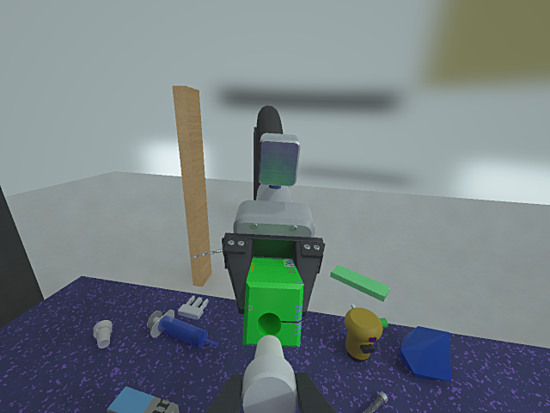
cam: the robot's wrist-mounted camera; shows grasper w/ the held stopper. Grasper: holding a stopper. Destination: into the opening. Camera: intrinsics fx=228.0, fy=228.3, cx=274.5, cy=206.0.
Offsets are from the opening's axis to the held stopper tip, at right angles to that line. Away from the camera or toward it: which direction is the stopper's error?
Toward the camera.

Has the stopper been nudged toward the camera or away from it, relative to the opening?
Toward it

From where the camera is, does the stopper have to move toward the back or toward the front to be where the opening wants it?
back
